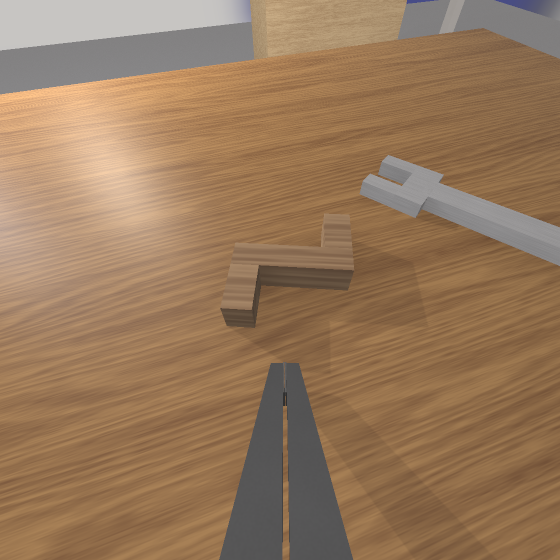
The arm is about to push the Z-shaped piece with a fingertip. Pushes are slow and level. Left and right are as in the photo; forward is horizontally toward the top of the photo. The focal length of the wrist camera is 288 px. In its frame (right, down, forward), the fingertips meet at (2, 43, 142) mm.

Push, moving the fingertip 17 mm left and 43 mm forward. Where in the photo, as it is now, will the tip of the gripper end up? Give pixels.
(254, 294)

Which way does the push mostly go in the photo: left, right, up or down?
up

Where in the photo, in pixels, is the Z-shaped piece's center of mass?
(292, 266)

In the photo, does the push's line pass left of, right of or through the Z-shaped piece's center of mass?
Left of it

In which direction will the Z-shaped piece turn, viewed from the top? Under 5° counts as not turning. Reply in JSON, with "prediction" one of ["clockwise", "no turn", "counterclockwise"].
{"prediction": "clockwise"}
